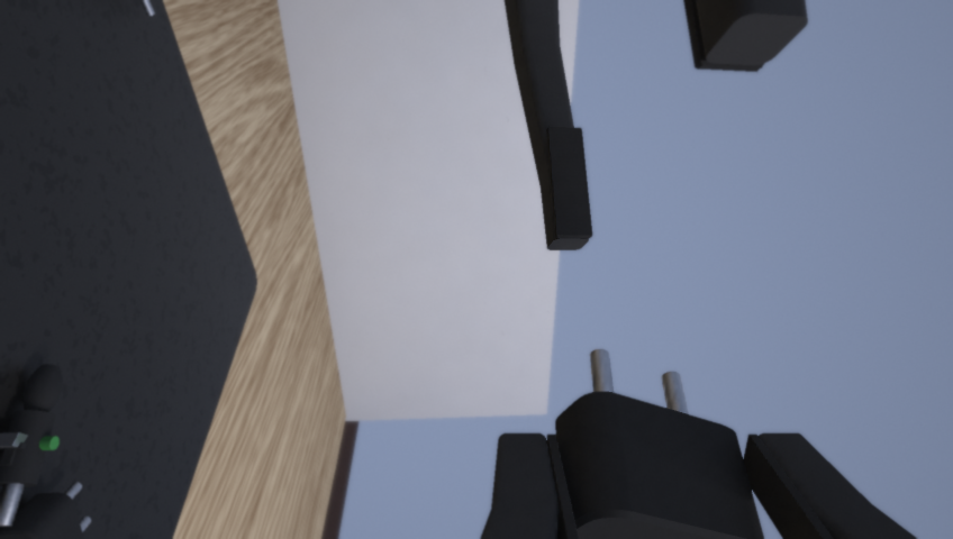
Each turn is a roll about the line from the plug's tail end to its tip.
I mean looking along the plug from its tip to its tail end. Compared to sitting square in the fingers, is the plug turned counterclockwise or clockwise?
Counterclockwise
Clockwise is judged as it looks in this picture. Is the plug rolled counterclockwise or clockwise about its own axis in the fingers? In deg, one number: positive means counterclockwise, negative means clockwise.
-23
